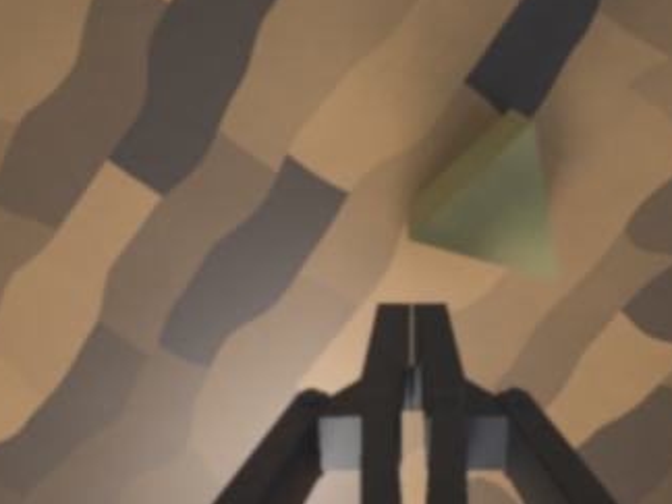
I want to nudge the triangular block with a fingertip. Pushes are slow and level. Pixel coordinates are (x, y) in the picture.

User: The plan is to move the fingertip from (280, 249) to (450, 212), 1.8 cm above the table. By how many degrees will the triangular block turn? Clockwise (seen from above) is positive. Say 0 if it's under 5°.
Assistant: 0
